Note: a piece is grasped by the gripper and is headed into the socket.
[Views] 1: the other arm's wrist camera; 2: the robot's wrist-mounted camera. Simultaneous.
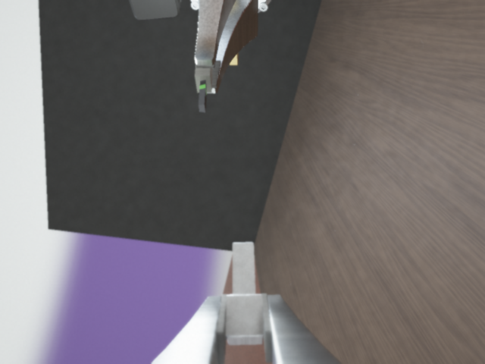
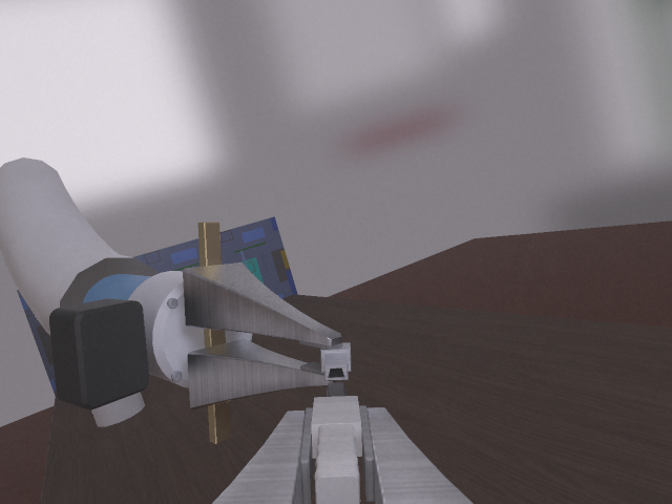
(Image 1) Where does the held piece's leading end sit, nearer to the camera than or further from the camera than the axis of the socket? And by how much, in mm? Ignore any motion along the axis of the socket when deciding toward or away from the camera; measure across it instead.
further, 1 mm
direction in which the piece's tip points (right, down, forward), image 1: [0.02, 0.83, -0.56]
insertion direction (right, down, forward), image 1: [0.02, 0.83, -0.56]
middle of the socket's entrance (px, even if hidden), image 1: (243,248)
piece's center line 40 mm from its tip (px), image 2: (337,486)
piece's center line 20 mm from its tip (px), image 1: (204,73)

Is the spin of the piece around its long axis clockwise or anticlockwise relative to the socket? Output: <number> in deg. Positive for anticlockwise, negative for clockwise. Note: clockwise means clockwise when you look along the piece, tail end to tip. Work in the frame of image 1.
0
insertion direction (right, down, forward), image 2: [-0.01, -0.06, 1.00]
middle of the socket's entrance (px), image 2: (336,372)
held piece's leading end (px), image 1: (201,108)
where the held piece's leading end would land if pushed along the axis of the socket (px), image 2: (335,331)
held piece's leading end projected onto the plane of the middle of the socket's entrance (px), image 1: (192,249)
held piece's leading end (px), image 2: (336,387)

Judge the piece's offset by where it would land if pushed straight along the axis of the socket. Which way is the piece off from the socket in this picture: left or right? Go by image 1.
left

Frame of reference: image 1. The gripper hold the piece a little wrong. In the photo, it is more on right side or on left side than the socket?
Left side
